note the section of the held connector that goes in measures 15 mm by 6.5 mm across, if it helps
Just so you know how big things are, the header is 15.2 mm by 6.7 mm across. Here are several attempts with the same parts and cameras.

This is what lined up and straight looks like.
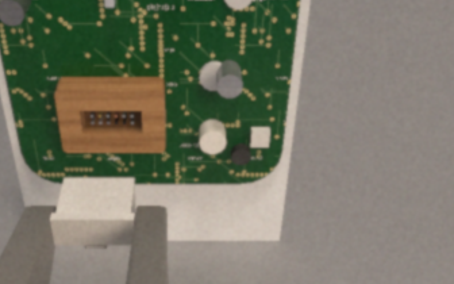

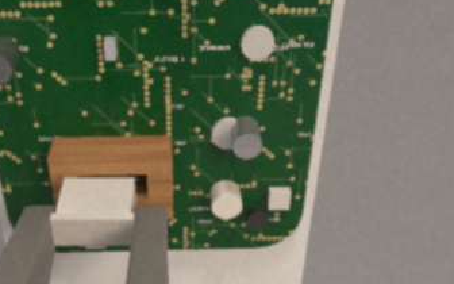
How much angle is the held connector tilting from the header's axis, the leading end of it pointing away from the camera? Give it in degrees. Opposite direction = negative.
-3
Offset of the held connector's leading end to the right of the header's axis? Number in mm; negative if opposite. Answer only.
-2.5
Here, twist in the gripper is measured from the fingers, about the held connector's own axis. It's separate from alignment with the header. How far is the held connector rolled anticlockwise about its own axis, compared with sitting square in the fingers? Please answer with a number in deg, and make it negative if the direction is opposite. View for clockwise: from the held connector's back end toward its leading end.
0

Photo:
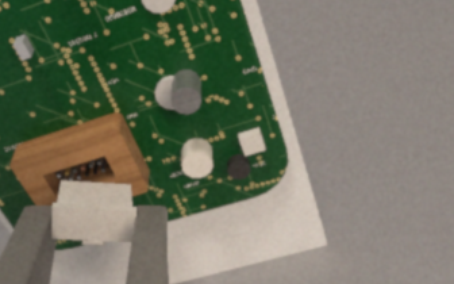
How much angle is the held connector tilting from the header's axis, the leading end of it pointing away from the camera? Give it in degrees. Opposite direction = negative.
15
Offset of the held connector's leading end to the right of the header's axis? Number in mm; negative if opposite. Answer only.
4.1
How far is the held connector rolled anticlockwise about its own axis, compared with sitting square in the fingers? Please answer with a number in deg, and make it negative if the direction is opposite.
-6
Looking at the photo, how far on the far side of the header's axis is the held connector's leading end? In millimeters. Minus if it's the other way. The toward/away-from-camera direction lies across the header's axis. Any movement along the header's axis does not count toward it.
0.8

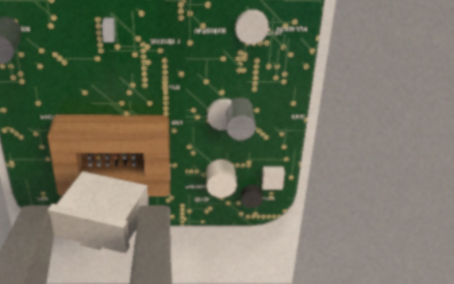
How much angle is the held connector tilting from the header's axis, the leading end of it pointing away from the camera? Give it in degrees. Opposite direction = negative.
-4
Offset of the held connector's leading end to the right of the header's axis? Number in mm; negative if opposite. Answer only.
1.9
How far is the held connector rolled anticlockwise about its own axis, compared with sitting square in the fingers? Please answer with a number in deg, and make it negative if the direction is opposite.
0
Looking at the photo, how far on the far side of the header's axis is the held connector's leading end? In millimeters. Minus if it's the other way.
0.0
